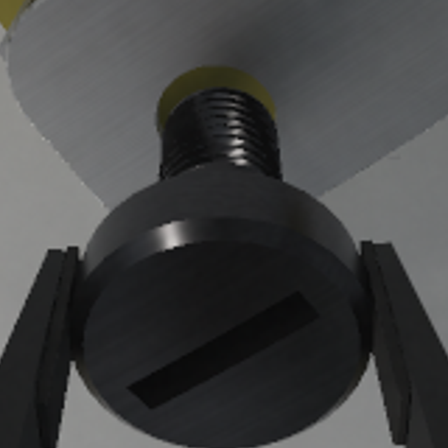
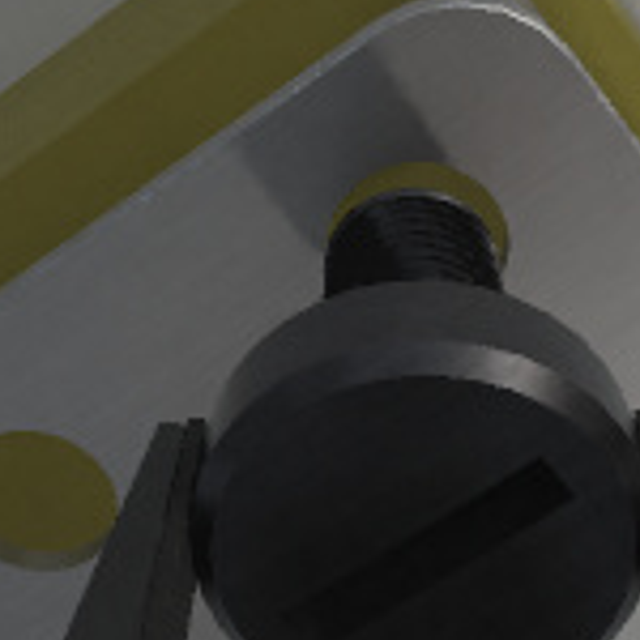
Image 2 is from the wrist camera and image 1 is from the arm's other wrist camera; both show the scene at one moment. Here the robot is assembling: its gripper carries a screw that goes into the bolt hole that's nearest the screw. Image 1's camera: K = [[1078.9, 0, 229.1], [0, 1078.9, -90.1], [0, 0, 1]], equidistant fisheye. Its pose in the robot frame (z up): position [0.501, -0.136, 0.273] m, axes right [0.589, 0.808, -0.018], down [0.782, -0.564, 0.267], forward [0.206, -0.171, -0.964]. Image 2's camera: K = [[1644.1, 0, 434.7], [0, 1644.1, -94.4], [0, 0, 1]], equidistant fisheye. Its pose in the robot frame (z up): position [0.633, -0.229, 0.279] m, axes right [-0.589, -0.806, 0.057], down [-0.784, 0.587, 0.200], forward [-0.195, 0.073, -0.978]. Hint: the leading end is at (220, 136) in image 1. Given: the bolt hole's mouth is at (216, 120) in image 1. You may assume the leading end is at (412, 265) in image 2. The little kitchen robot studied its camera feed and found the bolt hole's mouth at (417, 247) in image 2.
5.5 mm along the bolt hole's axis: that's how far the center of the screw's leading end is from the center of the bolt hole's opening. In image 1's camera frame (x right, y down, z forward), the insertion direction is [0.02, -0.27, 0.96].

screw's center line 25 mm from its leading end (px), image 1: (220, 212)
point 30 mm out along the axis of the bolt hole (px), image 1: (210, 209)
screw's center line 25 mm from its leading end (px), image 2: (416, 367)
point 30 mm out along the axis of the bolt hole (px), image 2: (431, 367)
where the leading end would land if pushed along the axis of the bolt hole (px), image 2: (410, 245)
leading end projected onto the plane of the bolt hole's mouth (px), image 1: (221, 121)

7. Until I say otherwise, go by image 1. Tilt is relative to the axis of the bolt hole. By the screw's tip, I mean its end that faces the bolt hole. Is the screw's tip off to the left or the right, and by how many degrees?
The left, 1.6°

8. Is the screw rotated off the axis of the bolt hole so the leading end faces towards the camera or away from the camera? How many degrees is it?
0.0°

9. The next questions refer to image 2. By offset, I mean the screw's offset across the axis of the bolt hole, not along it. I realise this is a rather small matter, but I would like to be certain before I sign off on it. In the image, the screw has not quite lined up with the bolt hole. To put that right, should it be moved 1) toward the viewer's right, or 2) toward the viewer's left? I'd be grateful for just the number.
1

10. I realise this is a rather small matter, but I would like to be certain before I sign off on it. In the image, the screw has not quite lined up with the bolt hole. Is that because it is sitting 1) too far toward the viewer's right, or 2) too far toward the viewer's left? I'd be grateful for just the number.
2
